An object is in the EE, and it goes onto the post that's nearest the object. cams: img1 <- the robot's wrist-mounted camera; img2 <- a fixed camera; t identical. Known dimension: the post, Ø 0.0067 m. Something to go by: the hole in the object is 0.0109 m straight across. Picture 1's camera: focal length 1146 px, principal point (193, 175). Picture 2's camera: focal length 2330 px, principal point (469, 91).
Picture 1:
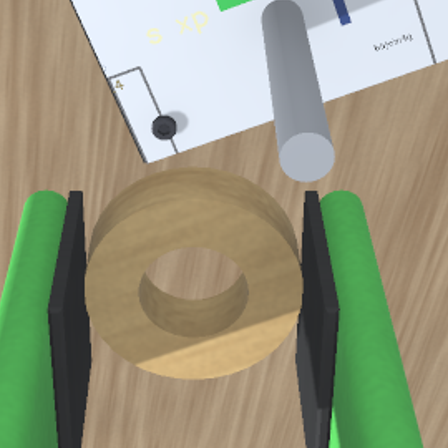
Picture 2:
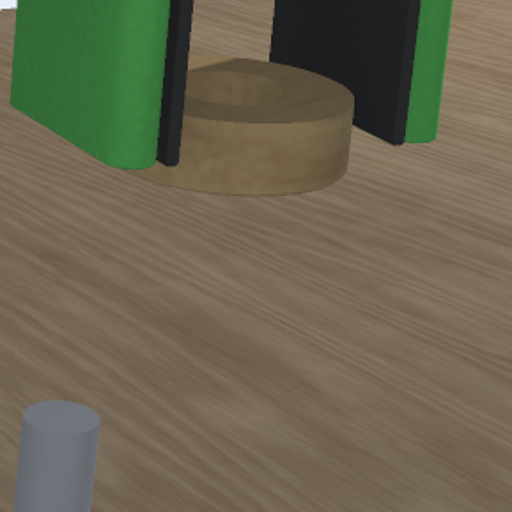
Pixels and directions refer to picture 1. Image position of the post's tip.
(307, 157)
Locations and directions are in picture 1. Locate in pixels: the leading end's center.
(193, 256)
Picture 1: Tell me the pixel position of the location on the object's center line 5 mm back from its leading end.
(193, 284)
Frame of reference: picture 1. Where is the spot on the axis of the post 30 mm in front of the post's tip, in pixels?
(331, 293)
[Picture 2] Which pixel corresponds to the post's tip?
(61, 417)
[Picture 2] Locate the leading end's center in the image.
(224, 158)
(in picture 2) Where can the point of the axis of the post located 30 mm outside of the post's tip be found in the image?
(97, 92)
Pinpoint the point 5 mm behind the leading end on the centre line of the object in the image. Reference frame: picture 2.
(230, 104)
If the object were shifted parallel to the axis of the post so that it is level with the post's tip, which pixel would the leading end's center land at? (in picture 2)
(195, 395)
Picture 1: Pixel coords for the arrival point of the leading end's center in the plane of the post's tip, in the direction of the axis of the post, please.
(195, 158)
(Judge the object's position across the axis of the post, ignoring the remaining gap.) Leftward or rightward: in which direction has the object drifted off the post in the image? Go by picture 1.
Leftward
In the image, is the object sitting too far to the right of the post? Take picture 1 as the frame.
No
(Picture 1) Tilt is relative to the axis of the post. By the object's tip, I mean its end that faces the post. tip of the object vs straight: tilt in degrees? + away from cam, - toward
-2.1°
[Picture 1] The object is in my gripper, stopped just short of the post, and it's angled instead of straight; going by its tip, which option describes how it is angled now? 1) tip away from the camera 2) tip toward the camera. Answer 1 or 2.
2
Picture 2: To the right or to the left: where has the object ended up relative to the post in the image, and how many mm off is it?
To the right, 11.5 mm
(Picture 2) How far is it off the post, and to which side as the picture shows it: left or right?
11.5 mm to the right
